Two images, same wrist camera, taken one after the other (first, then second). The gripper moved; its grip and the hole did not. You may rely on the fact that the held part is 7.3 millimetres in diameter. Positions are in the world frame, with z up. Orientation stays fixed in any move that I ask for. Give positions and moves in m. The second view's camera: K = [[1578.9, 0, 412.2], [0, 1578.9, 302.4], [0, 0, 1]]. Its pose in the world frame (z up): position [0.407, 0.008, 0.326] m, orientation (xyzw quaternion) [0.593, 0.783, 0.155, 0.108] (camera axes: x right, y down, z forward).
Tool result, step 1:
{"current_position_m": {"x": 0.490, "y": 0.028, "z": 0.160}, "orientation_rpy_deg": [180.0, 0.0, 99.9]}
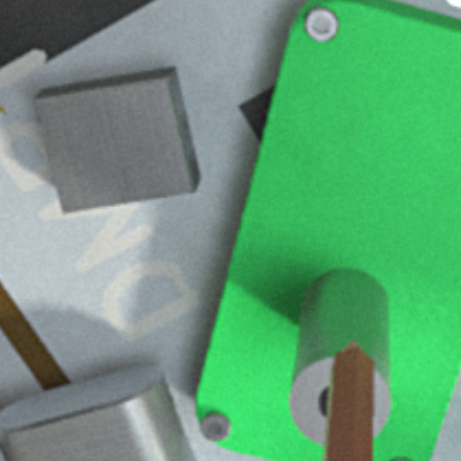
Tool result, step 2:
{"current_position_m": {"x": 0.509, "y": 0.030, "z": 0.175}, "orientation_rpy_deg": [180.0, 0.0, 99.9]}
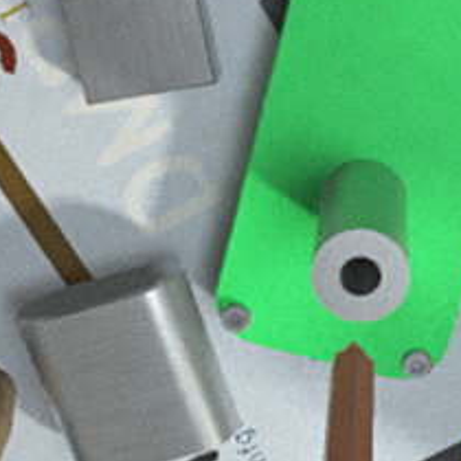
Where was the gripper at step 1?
{"x": 0.490, "y": 0.028, "z": 0.160}

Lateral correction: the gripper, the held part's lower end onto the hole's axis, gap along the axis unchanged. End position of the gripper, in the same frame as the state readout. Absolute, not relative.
{"x": 0.510, "y": 0.031, "z": 0.175}

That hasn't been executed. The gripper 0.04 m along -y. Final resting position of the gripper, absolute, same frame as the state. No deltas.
{"x": 0.509, "y": -0.010, "z": 0.175}
